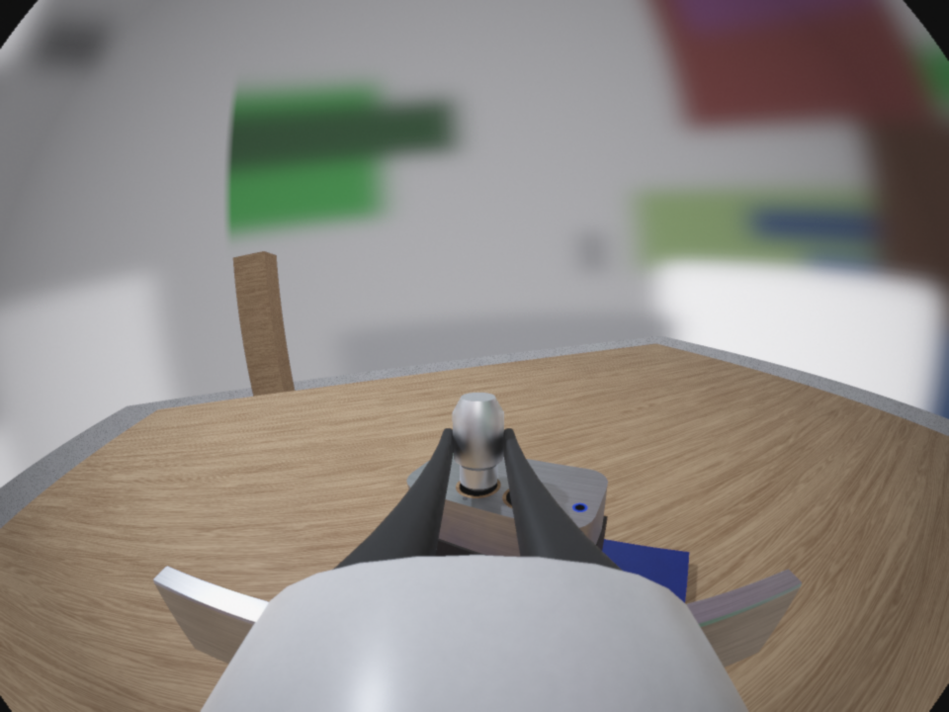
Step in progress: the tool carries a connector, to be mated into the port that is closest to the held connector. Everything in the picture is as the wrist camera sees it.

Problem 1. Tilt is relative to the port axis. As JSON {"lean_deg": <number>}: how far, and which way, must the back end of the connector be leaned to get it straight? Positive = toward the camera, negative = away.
{"lean_deg": 3}
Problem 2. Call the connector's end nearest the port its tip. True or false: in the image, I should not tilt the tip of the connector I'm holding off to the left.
True
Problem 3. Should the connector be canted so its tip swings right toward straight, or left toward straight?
Right
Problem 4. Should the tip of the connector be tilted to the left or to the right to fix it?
The tip should be tilted to the right.
